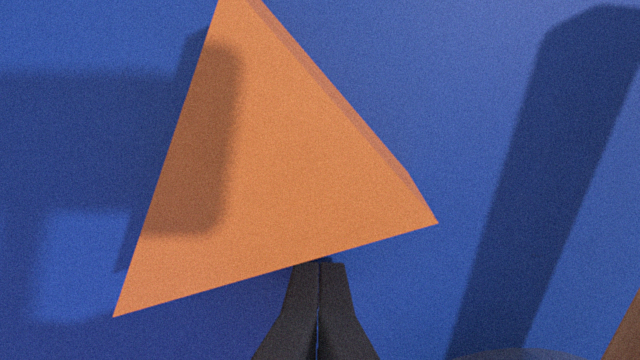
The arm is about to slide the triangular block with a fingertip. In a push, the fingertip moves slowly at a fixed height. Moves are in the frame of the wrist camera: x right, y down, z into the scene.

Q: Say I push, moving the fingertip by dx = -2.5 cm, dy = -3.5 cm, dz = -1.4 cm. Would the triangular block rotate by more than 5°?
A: Yes.
